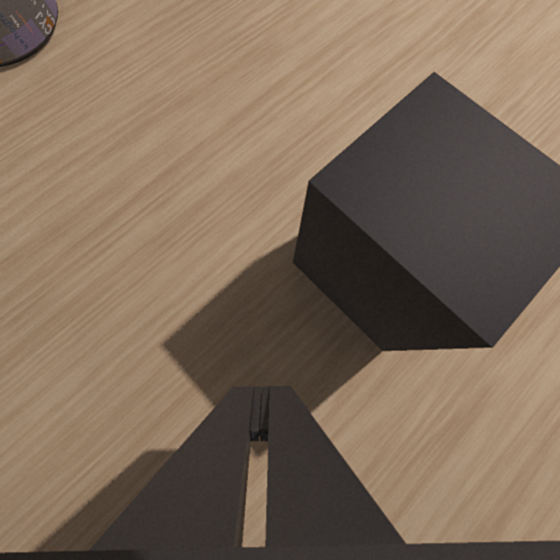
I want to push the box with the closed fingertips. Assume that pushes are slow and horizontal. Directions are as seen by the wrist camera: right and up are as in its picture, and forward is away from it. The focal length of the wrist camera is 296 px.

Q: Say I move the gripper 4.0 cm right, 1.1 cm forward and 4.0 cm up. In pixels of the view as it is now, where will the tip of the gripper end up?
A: (382, 261)

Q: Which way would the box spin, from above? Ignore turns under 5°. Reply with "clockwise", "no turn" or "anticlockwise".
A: no turn

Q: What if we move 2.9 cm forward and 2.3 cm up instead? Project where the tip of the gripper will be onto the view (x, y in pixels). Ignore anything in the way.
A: (266, 307)

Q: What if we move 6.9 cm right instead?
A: (487, 391)

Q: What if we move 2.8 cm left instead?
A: (169, 391)
